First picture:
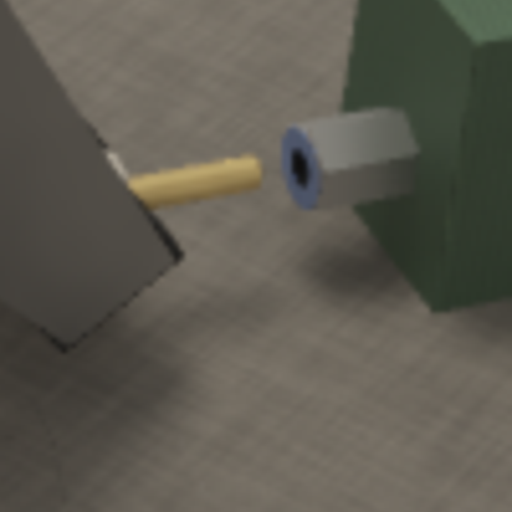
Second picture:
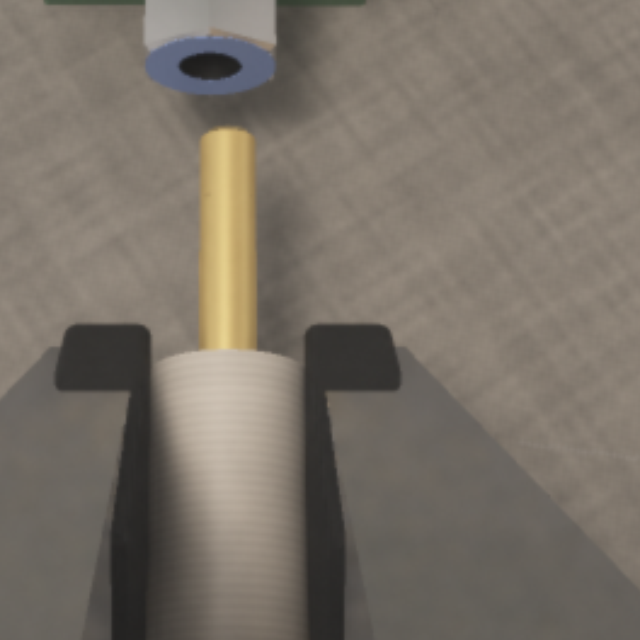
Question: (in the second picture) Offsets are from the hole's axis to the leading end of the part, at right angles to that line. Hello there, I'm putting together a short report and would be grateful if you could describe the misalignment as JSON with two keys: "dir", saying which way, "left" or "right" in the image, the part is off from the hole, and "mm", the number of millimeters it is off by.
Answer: {"dir": "right", "mm": 1.3}

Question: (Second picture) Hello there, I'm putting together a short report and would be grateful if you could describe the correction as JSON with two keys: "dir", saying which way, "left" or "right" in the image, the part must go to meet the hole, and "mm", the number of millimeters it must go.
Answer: {"dir": "left", "mm": 1.3}

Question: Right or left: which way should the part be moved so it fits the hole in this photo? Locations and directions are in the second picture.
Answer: left

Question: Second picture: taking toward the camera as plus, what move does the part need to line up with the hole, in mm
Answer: -1.7 mm
